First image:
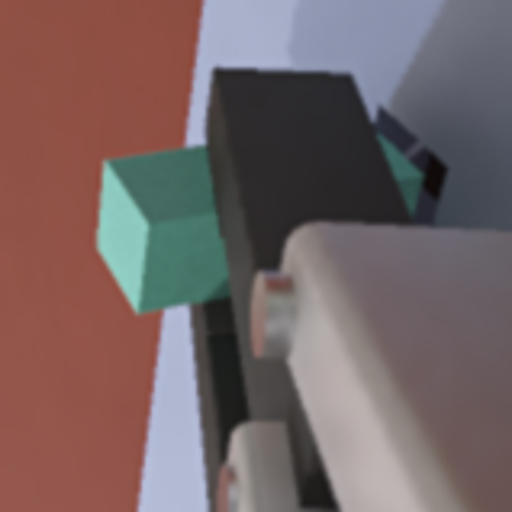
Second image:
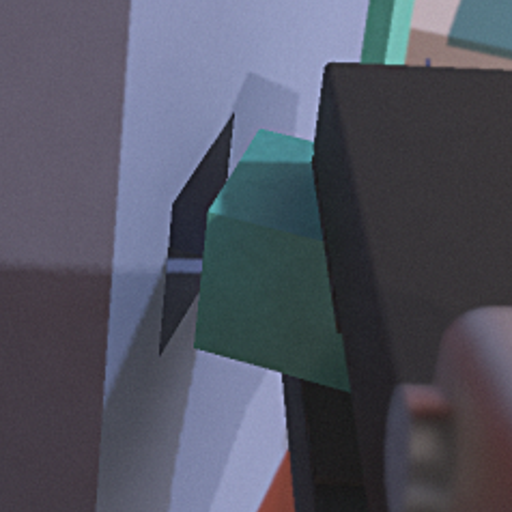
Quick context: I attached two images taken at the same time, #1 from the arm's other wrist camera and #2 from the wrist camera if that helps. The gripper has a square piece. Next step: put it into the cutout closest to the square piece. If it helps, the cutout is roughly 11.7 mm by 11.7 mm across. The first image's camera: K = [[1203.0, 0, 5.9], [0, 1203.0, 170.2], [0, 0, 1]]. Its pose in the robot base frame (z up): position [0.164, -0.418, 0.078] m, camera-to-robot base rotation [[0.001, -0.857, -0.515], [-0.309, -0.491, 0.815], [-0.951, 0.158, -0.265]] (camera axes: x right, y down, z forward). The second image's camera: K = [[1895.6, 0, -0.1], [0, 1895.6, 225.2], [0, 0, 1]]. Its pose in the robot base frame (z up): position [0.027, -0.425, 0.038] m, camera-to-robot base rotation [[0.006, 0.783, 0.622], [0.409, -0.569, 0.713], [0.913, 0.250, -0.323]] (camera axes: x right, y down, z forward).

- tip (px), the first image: (381, 190)
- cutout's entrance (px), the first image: (399, 184)
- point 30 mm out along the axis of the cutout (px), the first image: (116, 236)
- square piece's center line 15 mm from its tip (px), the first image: (243, 214)
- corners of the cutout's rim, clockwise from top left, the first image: (378, 103), (449, 167), (421, 266), (356, 198)
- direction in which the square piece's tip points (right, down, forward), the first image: [0.95, -0.15, 0.26]
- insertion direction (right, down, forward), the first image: [0.95, -0.16, 0.27]
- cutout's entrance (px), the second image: (196, 233)
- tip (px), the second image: (226, 237)
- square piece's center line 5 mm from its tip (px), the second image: (304, 257)
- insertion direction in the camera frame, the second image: [-0.91, -0.25, 0.32]
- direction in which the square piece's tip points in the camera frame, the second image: [-0.92, -0.25, 0.31]
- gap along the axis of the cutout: 1.9 mm
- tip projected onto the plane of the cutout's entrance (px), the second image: (197, 229)
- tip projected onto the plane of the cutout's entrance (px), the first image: (399, 186)

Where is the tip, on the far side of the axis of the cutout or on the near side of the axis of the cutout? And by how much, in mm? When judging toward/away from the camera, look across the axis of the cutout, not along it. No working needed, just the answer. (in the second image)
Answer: near side, 0.2 mm
